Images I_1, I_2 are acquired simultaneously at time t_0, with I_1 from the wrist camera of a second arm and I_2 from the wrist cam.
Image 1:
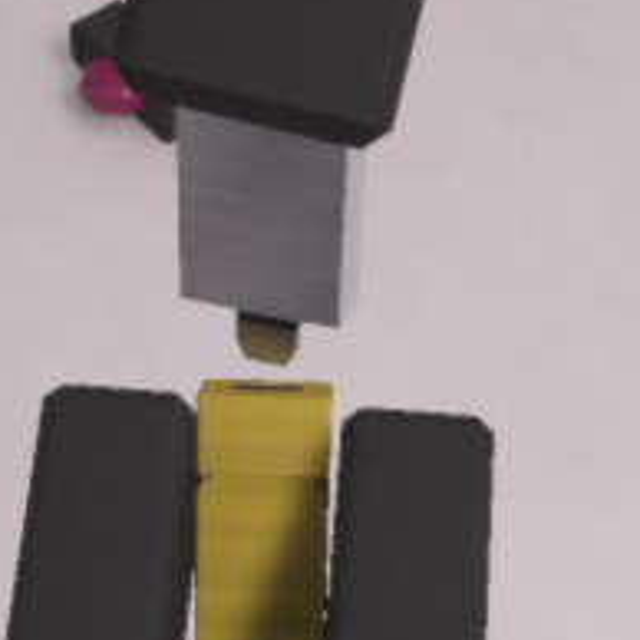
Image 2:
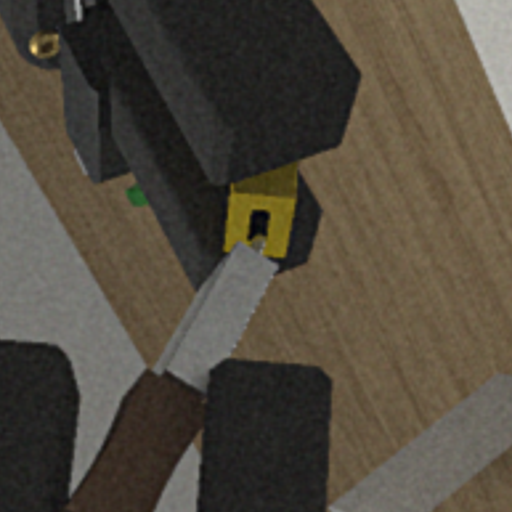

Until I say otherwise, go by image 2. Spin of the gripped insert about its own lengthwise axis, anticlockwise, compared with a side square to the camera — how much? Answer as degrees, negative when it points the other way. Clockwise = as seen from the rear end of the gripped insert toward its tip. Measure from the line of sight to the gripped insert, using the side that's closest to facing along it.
-6.0

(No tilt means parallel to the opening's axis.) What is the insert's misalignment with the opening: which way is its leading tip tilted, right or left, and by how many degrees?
Right, 19.8 degrees

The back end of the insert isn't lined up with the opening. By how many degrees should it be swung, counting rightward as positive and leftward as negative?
+19.8°

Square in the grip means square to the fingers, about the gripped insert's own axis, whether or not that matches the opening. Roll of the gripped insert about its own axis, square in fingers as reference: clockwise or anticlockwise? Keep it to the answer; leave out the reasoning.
Clockwise

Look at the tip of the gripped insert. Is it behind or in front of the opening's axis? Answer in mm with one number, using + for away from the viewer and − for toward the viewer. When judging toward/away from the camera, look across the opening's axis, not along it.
0.1

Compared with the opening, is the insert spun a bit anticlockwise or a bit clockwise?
clockwise

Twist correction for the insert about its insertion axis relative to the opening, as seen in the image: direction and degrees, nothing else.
counterclockwise 18.3°

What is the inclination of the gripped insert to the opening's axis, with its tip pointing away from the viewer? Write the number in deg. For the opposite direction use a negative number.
0.0
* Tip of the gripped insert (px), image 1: (267, 360)
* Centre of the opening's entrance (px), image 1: (266, 388)
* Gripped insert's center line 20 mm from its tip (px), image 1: (271, 150)
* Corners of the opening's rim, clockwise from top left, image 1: (230, 384), (303, 386), (302, 391), (228, 389)
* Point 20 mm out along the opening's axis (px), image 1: (270, 166)
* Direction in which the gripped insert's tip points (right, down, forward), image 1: [-0.03, 0.85, 0.52]
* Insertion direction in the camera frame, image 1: [-0.03, 0.98, 0.20]
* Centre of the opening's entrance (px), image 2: (258, 226)
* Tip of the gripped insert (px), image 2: (256, 243)
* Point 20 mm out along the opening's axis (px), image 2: (246, 361)
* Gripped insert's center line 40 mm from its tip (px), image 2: (107, 509)
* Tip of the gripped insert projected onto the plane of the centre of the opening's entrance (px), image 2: (257, 226)
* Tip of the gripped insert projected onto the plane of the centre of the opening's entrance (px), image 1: (267, 388)
